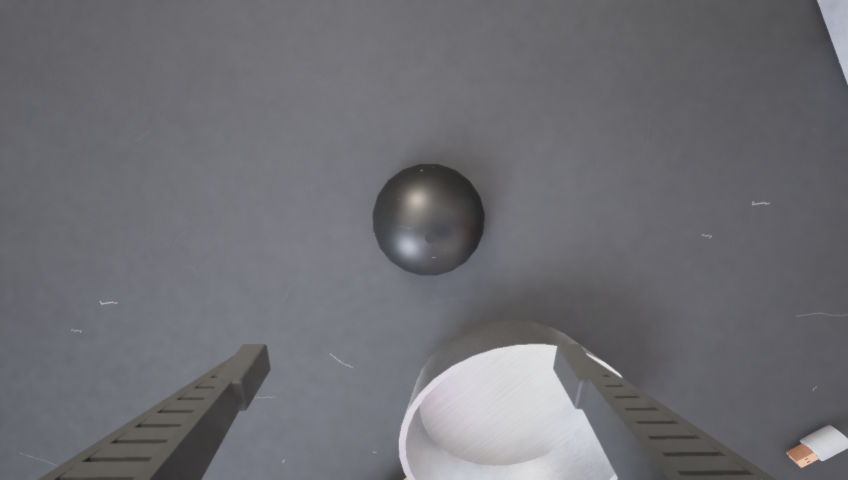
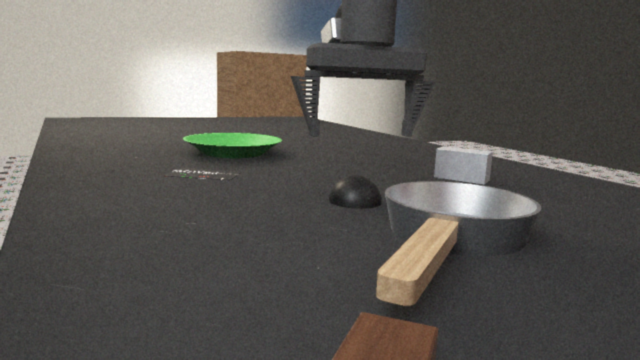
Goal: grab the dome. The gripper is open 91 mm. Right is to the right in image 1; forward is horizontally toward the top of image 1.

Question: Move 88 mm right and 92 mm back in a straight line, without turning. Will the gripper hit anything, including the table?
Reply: No.
